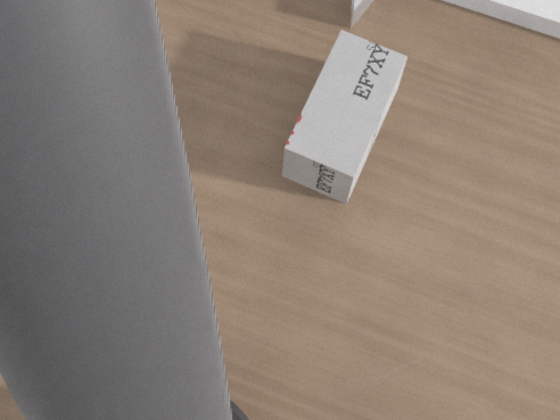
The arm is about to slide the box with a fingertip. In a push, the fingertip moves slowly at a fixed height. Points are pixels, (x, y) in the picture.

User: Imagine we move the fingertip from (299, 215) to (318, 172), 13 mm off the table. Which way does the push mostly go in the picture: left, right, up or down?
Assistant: up

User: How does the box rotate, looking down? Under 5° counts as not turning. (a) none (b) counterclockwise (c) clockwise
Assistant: a
